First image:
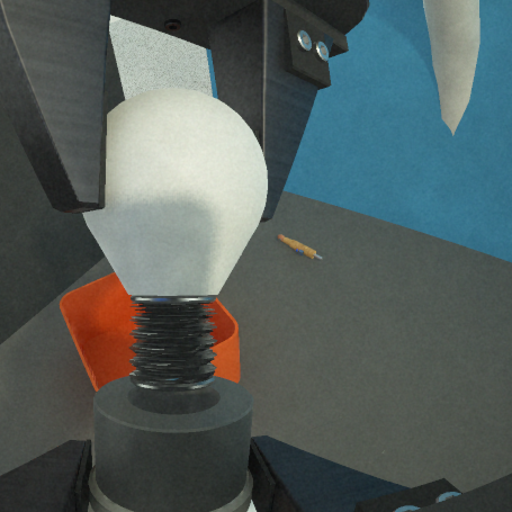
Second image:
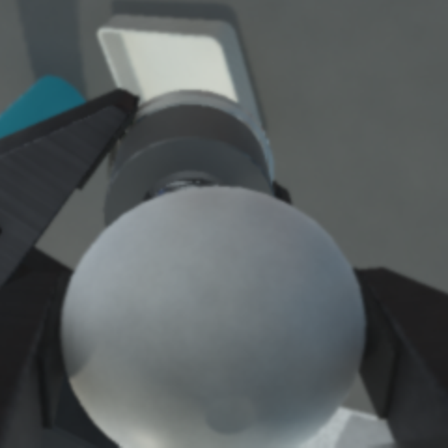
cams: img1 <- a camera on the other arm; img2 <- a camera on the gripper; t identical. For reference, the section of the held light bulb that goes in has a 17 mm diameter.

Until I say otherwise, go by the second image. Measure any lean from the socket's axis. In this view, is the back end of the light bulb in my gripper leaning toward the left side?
No
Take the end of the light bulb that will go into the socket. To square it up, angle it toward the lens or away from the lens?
Toward the lens
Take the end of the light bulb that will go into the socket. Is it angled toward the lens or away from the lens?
Away from the lens
